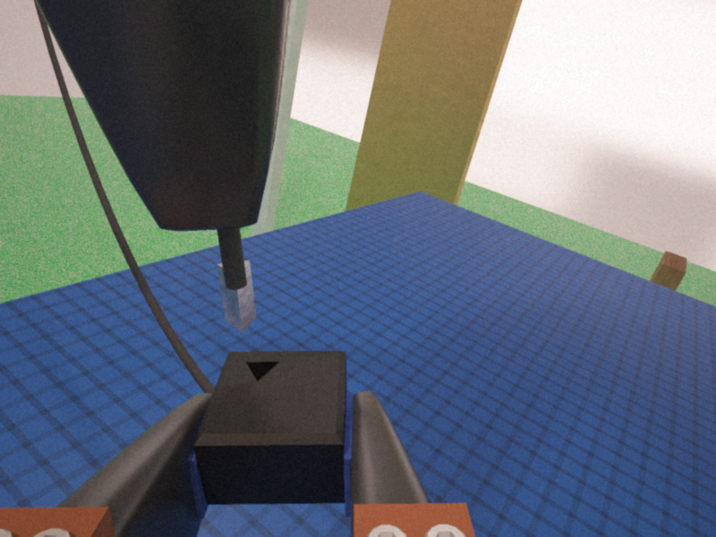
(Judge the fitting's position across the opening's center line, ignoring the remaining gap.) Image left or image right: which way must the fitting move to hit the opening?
Image right
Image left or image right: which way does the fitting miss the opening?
Image left
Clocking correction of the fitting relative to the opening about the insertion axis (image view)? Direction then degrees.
CW 15 deg
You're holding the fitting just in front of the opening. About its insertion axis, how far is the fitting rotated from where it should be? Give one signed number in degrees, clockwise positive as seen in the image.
-15°
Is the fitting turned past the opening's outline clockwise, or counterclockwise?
counterclockwise
